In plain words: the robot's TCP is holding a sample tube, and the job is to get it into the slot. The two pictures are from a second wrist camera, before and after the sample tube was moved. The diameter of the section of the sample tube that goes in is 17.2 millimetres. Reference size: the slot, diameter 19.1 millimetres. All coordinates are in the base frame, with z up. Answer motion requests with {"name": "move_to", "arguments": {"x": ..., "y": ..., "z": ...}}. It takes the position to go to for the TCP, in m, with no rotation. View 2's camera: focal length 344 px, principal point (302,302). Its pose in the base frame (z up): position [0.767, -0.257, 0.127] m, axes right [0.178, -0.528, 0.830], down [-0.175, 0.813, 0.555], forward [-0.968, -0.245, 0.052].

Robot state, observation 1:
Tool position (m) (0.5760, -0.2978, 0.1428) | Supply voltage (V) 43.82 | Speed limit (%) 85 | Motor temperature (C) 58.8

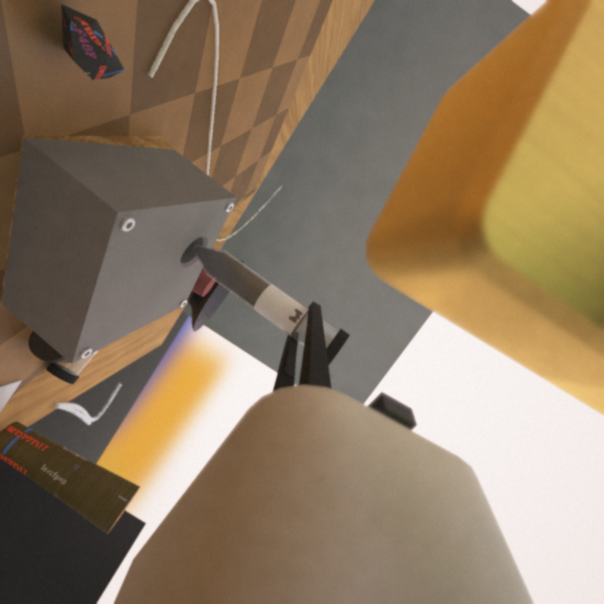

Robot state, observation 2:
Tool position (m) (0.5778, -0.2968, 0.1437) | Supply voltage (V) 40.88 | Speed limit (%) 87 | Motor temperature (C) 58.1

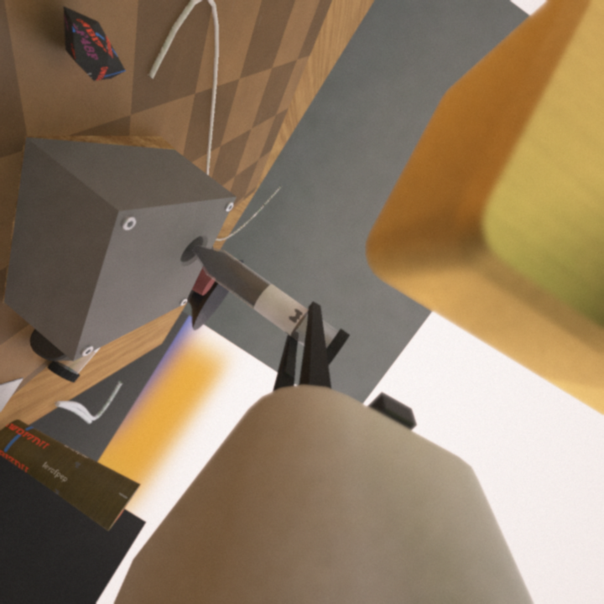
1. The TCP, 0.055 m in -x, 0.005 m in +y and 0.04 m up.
{"name": "move_to", "arguments": {"x": 0.5228, "y": -0.2918, "z": 0.1837}}
